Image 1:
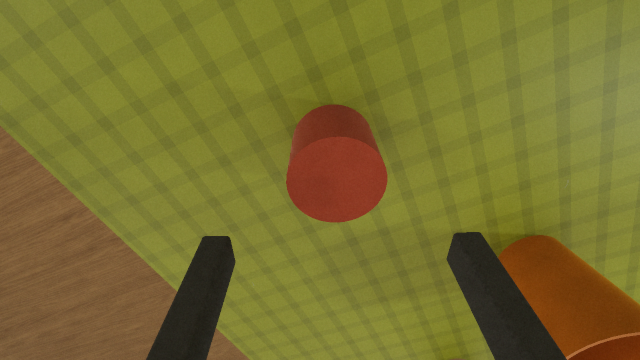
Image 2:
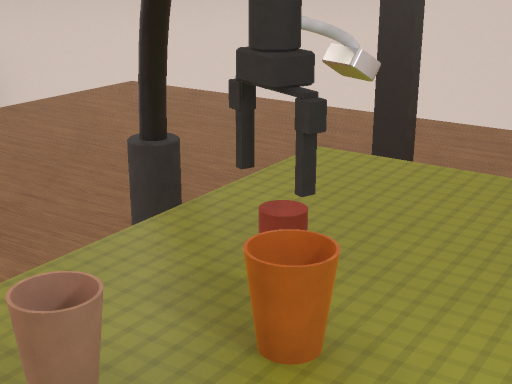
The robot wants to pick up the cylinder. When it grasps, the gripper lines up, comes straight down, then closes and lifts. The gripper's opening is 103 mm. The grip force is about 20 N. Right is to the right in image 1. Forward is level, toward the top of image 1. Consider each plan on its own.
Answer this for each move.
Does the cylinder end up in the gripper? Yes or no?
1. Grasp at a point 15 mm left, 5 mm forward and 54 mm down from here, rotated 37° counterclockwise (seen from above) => Yes
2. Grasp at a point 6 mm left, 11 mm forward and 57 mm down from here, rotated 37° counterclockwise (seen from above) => Yes
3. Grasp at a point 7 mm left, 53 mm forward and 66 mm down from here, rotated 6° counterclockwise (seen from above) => No
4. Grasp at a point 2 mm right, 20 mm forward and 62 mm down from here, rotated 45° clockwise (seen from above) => Yes
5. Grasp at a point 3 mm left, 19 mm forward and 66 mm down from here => Yes
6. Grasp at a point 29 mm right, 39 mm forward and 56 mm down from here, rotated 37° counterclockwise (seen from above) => No
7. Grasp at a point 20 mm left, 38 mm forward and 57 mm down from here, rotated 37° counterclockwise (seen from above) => No
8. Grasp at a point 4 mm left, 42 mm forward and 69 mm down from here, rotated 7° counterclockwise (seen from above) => No
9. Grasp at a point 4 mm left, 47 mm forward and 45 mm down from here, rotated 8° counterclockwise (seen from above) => No
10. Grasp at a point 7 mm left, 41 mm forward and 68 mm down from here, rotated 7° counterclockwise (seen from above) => No
